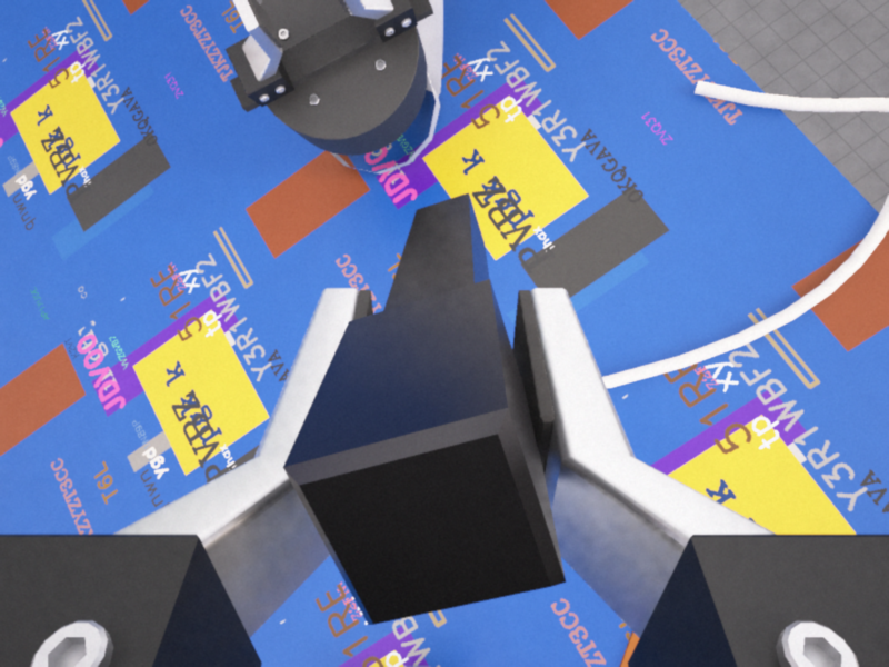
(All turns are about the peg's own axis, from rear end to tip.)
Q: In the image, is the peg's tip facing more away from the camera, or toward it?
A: Away

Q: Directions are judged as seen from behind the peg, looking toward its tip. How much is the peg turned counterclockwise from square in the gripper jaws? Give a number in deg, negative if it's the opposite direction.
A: 18
